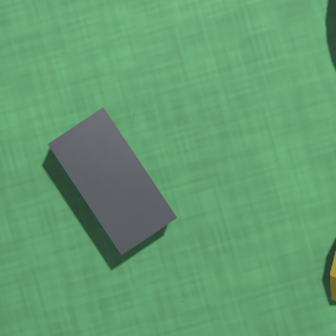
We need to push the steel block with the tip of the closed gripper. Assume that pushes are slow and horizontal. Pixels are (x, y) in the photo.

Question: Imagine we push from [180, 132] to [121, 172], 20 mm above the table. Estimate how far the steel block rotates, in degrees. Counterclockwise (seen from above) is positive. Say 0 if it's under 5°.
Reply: 0
